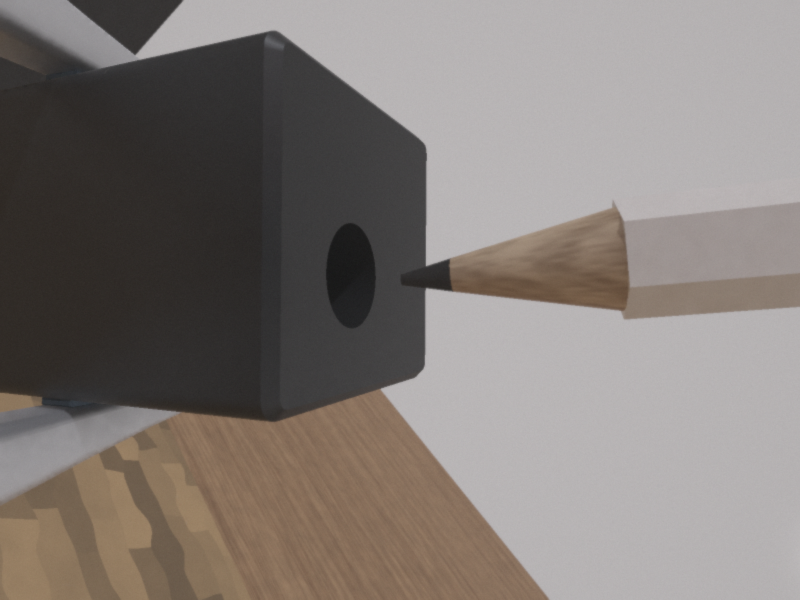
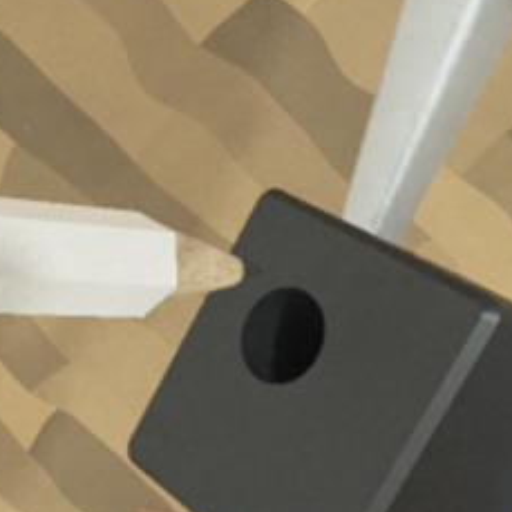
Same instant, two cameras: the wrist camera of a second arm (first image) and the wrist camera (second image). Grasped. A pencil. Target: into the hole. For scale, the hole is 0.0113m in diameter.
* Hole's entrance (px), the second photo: (281, 335)
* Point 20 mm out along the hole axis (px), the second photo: (167, 295)
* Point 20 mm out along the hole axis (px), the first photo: (543, 273)
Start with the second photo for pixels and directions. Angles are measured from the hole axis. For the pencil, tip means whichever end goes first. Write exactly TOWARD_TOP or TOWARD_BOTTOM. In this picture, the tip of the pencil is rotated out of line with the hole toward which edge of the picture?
TOWARD_TOP
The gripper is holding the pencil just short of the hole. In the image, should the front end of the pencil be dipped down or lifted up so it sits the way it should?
down
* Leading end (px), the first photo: (401, 279)
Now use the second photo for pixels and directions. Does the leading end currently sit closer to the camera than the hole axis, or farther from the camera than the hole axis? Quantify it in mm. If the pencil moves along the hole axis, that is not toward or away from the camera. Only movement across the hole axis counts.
Closer, 0.1 mm
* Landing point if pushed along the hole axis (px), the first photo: (326, 280)
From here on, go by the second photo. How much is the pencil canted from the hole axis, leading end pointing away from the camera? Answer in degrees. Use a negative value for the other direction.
4
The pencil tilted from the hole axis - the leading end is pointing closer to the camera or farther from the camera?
Farther
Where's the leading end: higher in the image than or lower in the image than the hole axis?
Higher
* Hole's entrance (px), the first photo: (353, 275)
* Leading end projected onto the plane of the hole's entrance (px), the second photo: (301, 289)
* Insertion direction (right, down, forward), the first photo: [-0.92, 0.00, 0.39]
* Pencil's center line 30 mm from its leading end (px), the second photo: (60, 259)
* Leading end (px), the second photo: (258, 272)
